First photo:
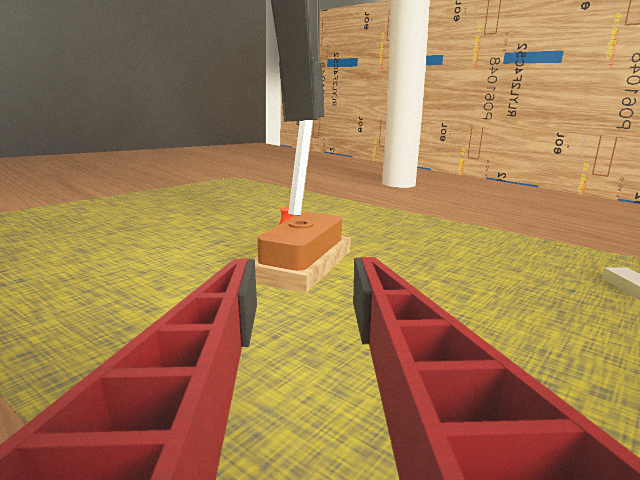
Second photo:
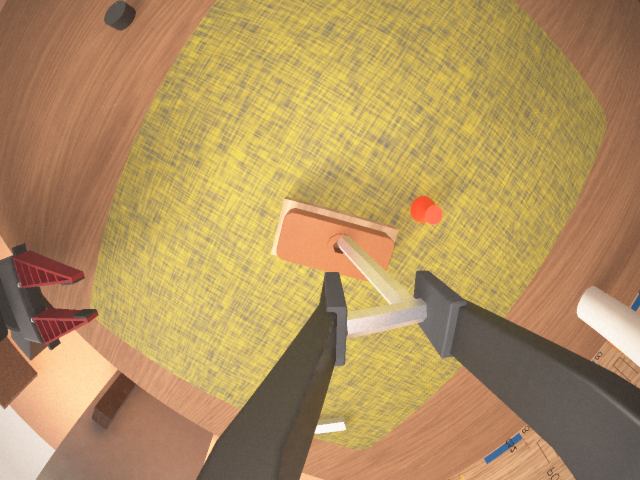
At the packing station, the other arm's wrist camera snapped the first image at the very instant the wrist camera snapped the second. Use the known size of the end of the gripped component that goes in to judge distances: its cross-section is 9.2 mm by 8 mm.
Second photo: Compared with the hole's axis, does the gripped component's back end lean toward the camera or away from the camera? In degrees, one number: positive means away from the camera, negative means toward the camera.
8
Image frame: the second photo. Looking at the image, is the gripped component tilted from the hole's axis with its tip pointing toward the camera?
yes
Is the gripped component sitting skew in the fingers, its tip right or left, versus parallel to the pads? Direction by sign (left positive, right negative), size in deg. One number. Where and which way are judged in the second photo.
15
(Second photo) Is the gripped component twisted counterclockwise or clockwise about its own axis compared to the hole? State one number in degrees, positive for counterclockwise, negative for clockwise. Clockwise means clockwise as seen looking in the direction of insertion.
15
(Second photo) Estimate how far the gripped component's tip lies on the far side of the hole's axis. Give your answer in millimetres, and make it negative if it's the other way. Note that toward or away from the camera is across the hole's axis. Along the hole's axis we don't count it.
-4
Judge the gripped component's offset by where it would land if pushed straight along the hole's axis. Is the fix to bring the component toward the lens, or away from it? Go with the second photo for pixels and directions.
Away from the lens, 4 mm.
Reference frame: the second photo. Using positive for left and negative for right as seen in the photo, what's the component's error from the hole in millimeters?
-3 mm
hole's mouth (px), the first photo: [300, 222]
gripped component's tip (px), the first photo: [294, 215]
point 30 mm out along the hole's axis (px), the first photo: [301, 177]
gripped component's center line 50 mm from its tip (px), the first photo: [304, 139]
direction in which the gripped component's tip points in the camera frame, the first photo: [-0.13, 0.99, 0.06]
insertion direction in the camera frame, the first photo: [-0.03, 0.95, 0.31]
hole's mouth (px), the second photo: [340, 247]
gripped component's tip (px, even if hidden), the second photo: [343, 241]
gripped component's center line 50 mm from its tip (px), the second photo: [380, 279]
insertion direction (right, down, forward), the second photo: [0.00, -0.28, 0.96]
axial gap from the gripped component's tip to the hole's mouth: 4 mm
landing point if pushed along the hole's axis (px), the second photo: [343, 240]
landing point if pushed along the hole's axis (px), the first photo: [294, 221]
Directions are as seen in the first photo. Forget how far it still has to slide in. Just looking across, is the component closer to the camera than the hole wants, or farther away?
farther away
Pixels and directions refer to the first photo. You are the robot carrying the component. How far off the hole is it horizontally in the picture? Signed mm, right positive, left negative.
-4 mm
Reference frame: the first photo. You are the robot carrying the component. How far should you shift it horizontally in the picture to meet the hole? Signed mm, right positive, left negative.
+4 mm
